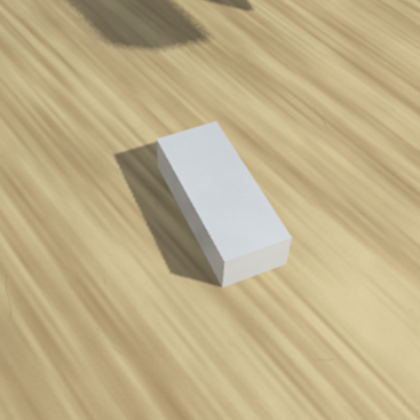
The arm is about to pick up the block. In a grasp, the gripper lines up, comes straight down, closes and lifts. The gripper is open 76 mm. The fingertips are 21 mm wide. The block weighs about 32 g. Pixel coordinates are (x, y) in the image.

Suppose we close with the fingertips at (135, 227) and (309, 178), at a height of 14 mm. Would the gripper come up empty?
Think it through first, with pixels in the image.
Way in: clear.
The fingers overlap it by 4 mm from their tips.
Width at the pads: 28 mm
Once gripped, the pads press on it head-on.
Weight: about 32 g
Center of mass: (219, 199), 6 mm horizontally from the middle of where it's gripped
The pads can hold that.
Answer: No
